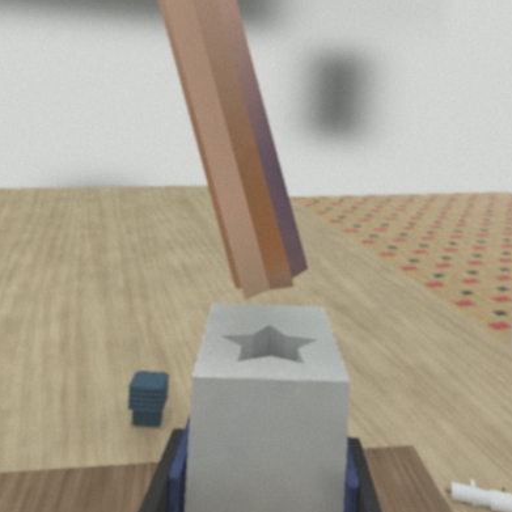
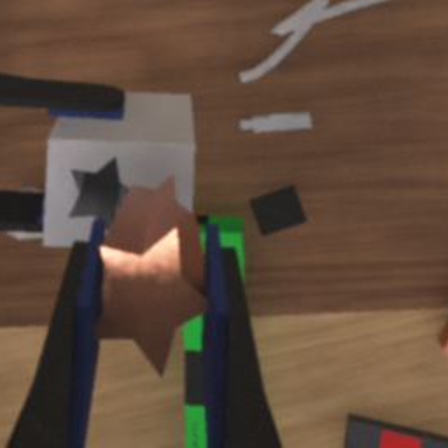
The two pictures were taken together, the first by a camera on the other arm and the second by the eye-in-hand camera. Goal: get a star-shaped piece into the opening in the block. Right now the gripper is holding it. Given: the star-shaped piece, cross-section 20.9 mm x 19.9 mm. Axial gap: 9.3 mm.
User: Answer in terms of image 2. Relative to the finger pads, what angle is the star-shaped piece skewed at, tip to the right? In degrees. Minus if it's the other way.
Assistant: 1

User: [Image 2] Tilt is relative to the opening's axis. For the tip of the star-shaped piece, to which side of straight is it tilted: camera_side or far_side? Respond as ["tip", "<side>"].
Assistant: ["tip", "far_side"]

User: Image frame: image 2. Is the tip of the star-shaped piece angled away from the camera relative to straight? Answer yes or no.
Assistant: yes

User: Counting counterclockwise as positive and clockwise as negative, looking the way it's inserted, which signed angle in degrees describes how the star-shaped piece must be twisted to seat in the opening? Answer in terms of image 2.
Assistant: 4°
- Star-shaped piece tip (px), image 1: [271, 282]
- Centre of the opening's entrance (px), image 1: [270, 344]
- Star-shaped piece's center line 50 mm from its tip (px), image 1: [222, 102]
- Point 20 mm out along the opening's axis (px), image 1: [274, 258]
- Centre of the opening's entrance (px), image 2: [101, 194]
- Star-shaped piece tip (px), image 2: [158, 211]
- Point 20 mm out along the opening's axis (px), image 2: [94, 227]
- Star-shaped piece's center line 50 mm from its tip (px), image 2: [155, 241]
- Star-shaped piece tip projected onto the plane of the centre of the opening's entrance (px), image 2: [159, 197]
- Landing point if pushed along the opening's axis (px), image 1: [269, 317]

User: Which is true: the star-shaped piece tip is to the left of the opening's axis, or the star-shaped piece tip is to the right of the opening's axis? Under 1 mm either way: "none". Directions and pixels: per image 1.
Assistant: none

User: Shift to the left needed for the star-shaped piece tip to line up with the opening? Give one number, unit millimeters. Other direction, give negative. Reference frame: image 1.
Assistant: -0.5
